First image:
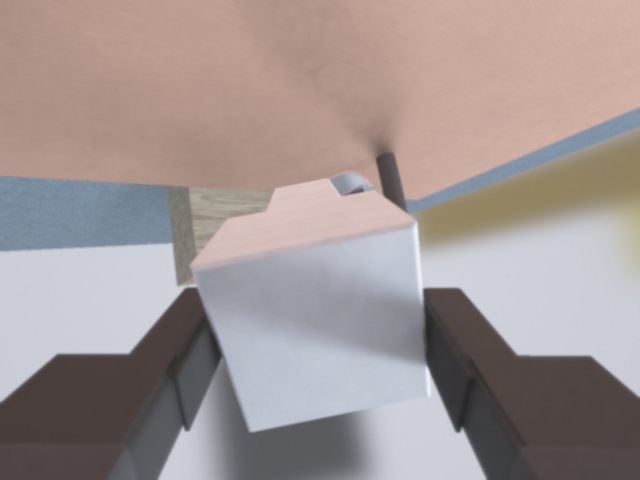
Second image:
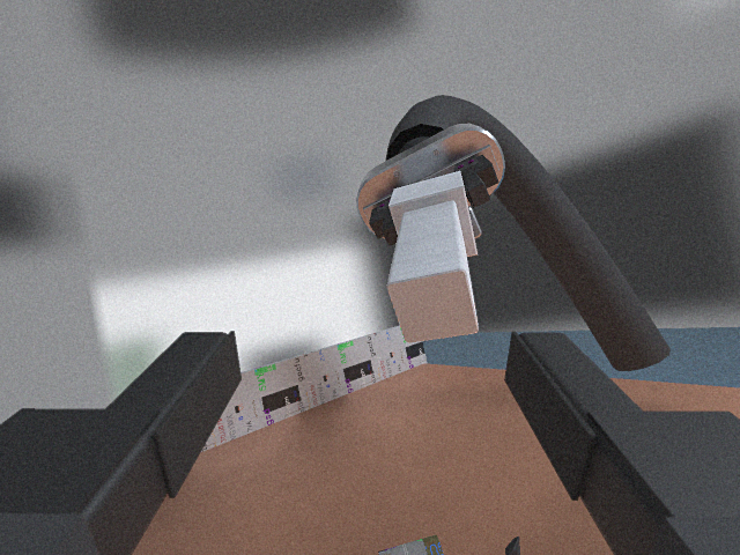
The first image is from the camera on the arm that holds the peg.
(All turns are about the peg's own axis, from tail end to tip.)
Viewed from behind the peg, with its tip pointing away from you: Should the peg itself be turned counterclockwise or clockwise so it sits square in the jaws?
clockwise
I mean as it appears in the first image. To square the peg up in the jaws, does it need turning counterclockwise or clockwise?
clockwise
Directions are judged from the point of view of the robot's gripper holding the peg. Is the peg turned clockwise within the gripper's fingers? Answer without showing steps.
no
